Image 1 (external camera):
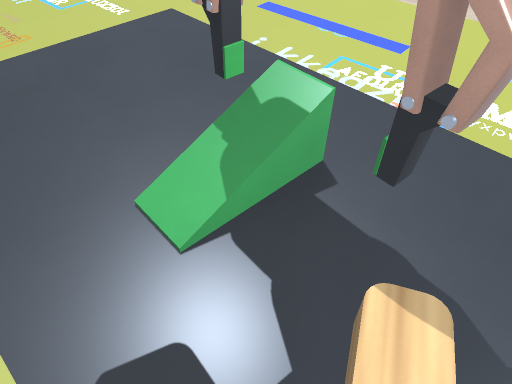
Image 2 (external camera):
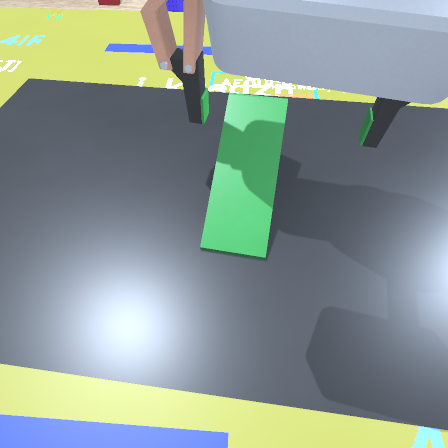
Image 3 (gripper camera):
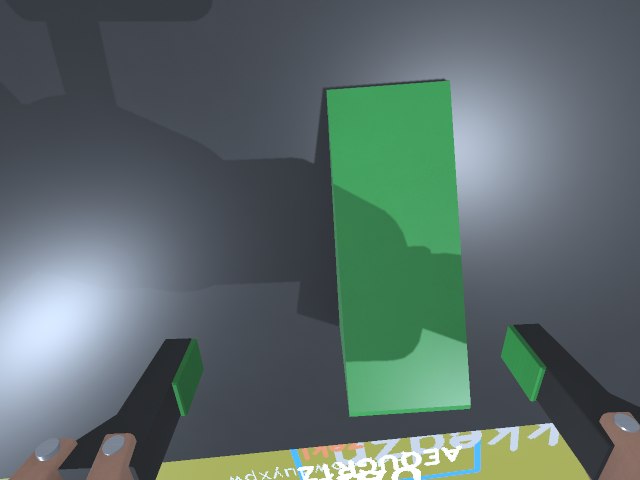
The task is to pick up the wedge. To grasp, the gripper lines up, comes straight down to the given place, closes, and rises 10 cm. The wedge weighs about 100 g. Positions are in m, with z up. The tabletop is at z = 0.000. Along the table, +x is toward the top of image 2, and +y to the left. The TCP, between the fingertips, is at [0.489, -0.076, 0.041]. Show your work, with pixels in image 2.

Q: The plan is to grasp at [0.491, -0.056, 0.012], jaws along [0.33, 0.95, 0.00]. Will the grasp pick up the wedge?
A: Open fingertips: [185, 145] and [316, 175]
Their height above the table: 0.012 m
Way in: clear.
The fingers overlap it by 0.030 m from their tips.
Width at the pads: 0.043 m
Once gripped, the pads press on it about 10° from head-on.
Weight: about 100 g
Center of mass: [248, 164], 0.010 m horizontally from the middle of where it's gripped
The pads can hold that.
Answer: Yes.
